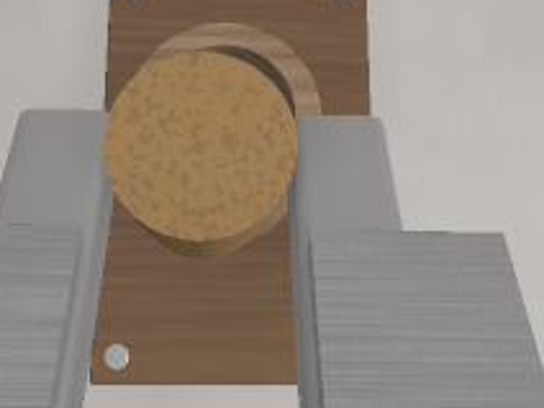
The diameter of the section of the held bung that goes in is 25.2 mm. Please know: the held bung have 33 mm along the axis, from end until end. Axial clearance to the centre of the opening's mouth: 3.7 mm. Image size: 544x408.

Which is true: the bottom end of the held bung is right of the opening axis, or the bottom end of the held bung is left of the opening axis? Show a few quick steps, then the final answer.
Lower end at x=203, y=190, opening at x=223, y=112
Gap along the axis ≈ 3.7 mm
Pushed straight in, it lands at x=203, y=195
Its miss has a component of 18.6 px left
Scale that way ≈ 5.69 px/mm
Offset = 18.6 / 5.69 = 3.3 mm
Final answer: left
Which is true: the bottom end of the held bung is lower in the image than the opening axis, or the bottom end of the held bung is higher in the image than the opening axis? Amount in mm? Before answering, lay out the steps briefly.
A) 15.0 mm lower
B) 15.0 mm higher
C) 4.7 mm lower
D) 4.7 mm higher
Lower end at x=203, y=190, opening at x=223, y=112
Gap along the axis ≈ 3.7 mm
Pushed straight in, it lands at x=203, y=195
Its miss has a component of 82.7 px down in the image
Scale that way ≈ 5.53 px/mm
Offset = 82.7 / 5.53 = 15.0 mm
Final answer: A
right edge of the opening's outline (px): x=295, y=113
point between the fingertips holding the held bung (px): x=202, y=143
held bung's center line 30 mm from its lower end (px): x=200, y=148
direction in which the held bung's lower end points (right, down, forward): [-0.04, 0.30, 0.95]
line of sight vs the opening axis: 16°
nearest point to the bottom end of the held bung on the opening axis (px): x=223, y=106
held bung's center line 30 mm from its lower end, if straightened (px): x=200, y=148
